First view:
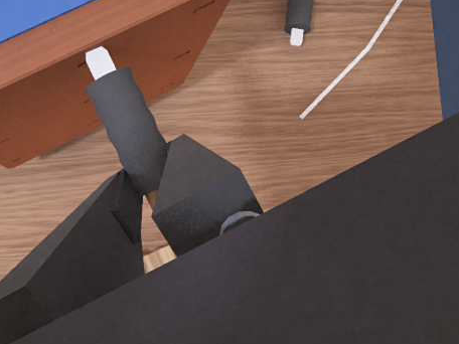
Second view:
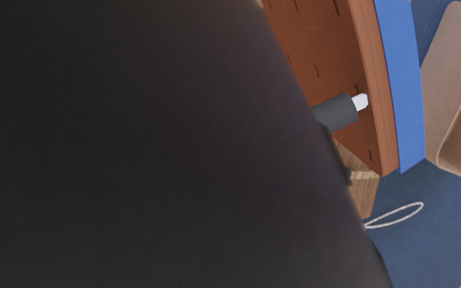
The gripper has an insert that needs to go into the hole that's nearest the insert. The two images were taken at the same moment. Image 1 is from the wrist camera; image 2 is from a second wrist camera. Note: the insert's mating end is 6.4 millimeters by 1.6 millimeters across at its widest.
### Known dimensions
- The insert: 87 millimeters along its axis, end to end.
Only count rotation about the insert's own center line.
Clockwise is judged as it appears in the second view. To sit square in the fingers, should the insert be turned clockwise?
no
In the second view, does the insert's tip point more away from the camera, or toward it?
away
